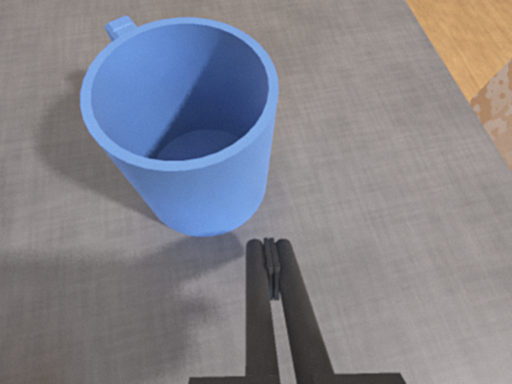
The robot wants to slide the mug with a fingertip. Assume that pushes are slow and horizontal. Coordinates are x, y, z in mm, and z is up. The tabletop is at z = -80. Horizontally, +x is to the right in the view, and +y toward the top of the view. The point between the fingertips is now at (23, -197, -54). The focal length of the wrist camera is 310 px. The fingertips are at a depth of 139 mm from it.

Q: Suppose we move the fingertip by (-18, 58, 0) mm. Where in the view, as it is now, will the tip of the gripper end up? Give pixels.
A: (232, 140)

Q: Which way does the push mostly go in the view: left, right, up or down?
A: up

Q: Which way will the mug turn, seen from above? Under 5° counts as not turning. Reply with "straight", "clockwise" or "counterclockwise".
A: counterclockwise
